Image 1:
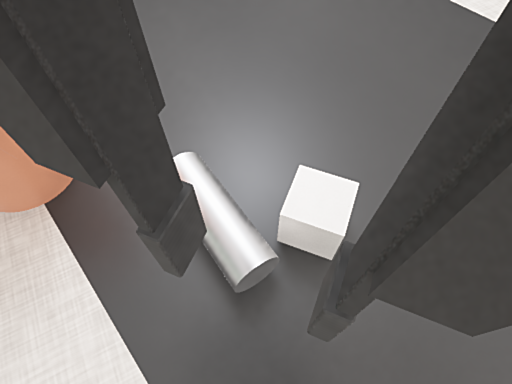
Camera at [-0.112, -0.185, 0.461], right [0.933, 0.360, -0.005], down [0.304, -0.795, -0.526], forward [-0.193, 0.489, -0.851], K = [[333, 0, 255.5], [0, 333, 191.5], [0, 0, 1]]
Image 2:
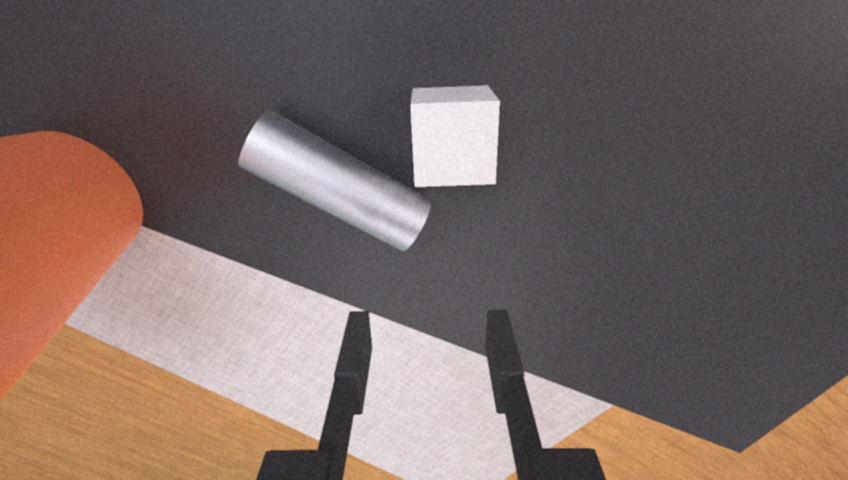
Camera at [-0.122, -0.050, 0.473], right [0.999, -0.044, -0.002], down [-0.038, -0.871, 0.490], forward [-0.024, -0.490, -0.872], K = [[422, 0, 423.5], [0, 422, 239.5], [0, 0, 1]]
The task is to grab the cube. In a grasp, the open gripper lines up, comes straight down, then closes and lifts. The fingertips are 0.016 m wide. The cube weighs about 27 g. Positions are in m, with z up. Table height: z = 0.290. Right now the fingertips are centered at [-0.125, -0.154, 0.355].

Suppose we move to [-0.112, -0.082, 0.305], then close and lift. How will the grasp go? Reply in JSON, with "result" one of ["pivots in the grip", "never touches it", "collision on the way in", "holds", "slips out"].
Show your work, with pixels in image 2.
Open fingertips: [400, 96] and [510, 95]
Their height above the table: 0.015 m
Way in: clear.
The fingers overlap it by 0.016 m from their tips.
Width at the pads: 0.030 m
Once gripped, the pads press on it head-on.
Weight: about 27 g
Center of mass: [452, 134], 0.013 m horizontally from the middle of where it's gripped
The pads can hold that.
Answer: {"result": "holds"}
